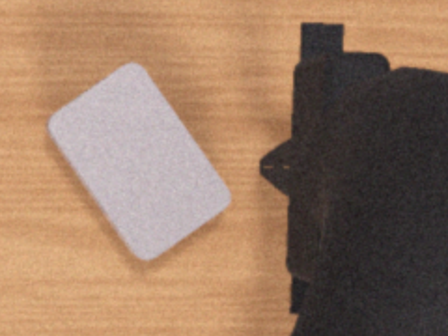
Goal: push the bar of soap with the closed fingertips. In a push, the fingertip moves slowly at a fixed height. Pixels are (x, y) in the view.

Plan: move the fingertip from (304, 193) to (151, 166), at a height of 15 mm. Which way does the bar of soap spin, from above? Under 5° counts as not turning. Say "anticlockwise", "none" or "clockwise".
clockwise
